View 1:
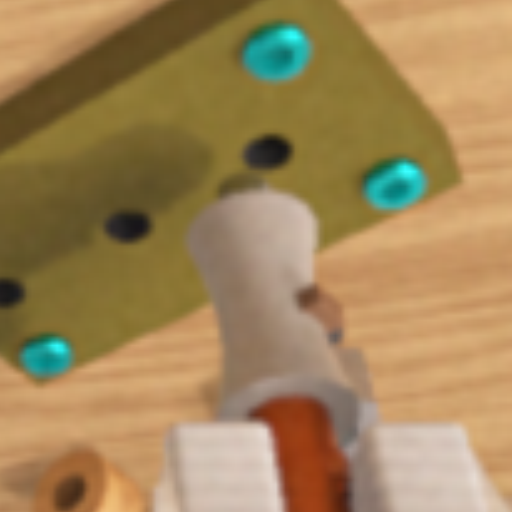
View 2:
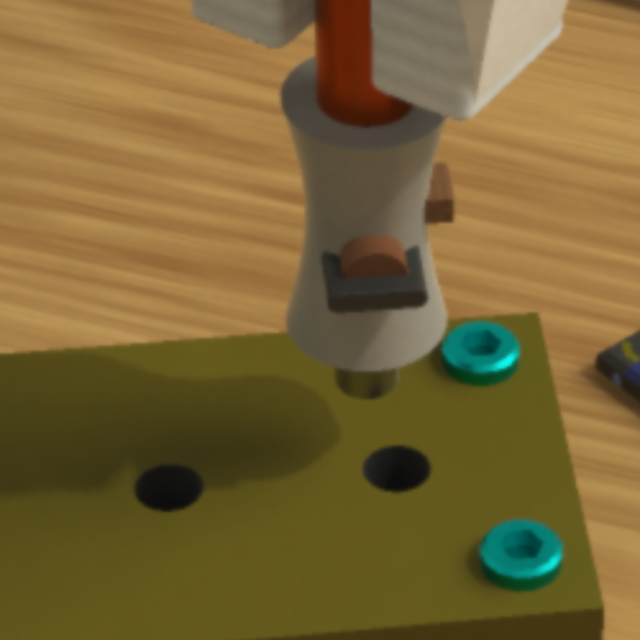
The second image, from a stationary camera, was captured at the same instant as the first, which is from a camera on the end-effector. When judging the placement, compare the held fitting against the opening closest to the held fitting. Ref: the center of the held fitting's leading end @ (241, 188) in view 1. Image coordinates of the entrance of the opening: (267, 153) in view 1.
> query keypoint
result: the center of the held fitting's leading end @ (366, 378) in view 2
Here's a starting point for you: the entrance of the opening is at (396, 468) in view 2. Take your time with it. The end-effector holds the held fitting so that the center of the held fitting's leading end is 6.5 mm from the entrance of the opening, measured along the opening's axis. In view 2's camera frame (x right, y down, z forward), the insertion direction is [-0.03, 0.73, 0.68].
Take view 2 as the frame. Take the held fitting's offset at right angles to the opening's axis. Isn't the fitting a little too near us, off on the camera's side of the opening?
No
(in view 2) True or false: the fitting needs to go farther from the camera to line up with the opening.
False
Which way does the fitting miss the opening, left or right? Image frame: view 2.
left
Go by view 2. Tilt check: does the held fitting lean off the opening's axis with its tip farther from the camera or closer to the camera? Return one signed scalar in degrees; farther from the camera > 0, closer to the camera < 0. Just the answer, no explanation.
1
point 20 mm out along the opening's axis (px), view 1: (298, 305)
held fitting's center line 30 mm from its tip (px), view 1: (293, 449)
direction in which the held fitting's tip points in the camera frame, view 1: [-0.02, -0.71, 0.71]
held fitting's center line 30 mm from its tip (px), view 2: (366, 62)
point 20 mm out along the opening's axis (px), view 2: (394, 269)
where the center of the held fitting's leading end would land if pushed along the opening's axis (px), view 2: (367, 440)
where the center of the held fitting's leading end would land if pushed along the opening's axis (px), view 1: (233, 142)
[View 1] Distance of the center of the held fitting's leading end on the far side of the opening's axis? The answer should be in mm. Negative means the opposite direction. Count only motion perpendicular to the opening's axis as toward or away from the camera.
-2.4
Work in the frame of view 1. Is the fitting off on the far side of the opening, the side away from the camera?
No
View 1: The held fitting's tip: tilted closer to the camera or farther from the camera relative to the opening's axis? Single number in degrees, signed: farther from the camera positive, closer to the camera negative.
0
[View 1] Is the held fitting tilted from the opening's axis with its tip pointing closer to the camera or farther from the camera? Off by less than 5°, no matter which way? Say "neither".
neither
